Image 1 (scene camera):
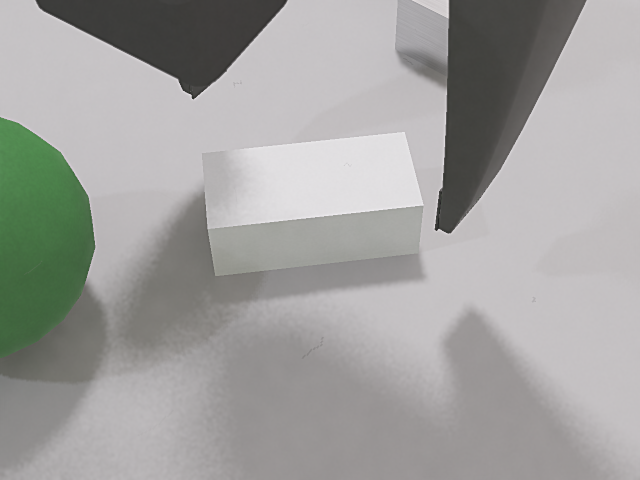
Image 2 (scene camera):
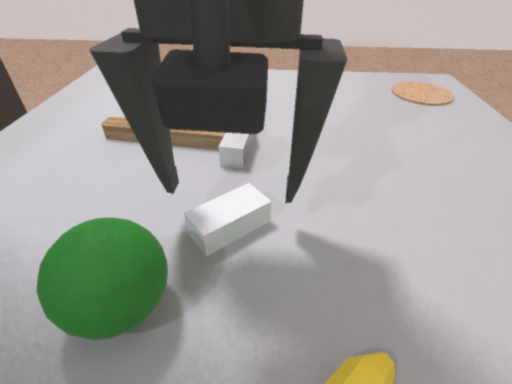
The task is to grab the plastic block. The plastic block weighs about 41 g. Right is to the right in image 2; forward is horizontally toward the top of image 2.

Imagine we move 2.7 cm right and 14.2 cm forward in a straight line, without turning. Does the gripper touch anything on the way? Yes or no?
No
